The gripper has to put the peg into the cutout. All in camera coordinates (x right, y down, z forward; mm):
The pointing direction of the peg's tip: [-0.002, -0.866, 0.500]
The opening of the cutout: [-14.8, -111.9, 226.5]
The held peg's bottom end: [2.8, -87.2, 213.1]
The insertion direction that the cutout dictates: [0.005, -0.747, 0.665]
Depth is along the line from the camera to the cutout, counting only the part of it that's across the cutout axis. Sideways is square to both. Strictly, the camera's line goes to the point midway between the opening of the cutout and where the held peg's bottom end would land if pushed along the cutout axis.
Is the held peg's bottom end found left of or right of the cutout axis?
Right
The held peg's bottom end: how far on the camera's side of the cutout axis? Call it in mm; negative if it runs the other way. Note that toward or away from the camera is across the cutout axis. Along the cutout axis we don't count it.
-5.1
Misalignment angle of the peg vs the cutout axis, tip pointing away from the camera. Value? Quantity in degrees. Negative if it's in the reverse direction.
-12
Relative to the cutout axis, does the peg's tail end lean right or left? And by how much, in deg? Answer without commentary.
1 degree right
